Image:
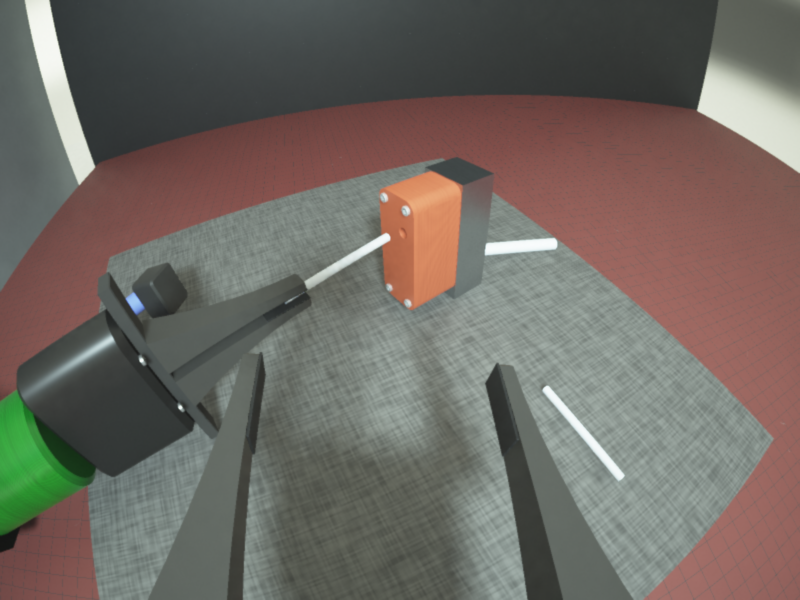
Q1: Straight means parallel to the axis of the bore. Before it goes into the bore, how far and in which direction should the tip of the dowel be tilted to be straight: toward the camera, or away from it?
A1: 3.2° toward the camera

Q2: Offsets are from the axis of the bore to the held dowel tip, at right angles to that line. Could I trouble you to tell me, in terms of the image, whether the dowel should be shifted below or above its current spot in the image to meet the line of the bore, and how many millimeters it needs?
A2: Below, 2 mm

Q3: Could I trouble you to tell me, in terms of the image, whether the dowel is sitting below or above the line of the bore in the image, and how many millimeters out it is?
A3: Above, 2 mm

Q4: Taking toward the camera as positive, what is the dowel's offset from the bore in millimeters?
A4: -2 mm

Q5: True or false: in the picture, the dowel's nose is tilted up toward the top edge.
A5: True

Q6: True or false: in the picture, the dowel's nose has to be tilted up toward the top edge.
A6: False

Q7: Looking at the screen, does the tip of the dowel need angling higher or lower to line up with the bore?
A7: Lower
